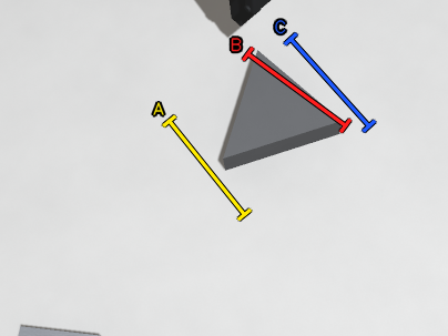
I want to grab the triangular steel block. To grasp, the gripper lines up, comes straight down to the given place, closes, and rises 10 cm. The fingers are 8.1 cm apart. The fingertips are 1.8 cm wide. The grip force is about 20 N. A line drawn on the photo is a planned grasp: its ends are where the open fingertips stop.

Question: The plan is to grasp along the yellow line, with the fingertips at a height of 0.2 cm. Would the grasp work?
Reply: No.
